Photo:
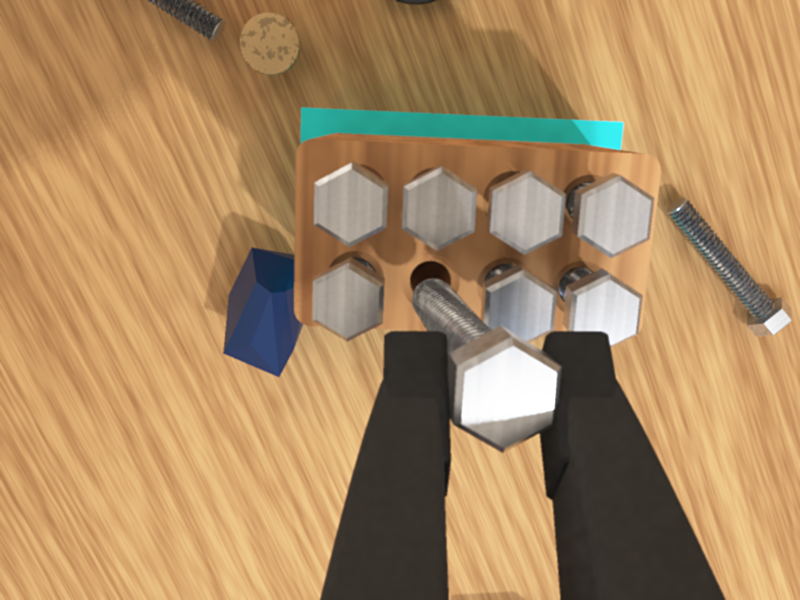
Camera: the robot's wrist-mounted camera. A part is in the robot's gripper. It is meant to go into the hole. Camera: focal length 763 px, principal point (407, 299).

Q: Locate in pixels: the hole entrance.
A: (430, 282)

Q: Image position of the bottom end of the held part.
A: (432, 298)

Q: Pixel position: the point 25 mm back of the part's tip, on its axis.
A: (453, 325)

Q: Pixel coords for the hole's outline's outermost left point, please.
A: (409, 282)

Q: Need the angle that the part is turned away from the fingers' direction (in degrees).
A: 43

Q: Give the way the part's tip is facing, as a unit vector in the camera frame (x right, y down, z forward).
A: [-0.13, -0.22, 0.97]

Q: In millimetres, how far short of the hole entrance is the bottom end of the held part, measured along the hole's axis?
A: Hard to tell from nearly end-on: about 3 to 23 mm. A look from the side would help.

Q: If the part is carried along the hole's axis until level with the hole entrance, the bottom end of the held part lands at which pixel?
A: (430, 283)

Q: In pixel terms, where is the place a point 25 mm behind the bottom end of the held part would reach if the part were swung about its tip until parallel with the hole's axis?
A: (436, 328)

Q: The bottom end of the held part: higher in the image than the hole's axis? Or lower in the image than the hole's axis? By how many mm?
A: 0 mm

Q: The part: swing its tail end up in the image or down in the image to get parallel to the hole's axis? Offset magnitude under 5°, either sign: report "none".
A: none

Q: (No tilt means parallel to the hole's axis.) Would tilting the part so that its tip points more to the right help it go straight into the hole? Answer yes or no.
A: yes

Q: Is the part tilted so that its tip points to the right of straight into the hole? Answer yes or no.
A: no
